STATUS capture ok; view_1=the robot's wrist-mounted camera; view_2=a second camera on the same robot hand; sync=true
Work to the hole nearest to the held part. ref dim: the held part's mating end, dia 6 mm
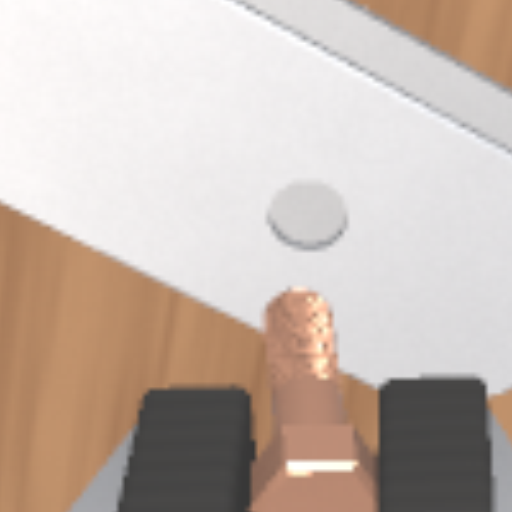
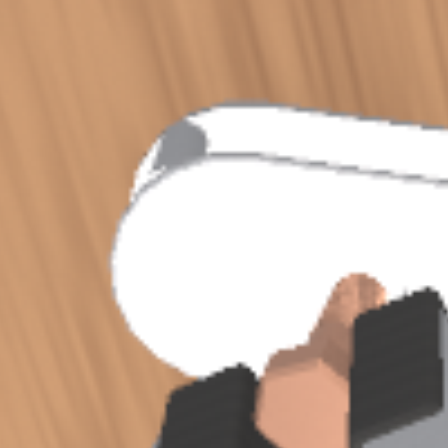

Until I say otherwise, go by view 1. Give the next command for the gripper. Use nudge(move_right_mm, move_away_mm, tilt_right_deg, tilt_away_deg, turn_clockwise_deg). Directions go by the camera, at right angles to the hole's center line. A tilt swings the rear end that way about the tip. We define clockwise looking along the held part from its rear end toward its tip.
nudge(0.2, -4.4, -7, -6, 0)
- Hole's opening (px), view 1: [308, 216]
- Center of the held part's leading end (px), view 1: [297, 314]
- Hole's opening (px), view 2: [373, 288]
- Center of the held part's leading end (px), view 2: [360, 298]
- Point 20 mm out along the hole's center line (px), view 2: [368, 384]
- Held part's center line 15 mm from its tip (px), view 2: [330, 363]
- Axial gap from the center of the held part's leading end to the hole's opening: 10 mm
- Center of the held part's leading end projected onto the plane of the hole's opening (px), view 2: [363, 252]
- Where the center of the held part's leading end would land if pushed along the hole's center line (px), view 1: [302, 258]
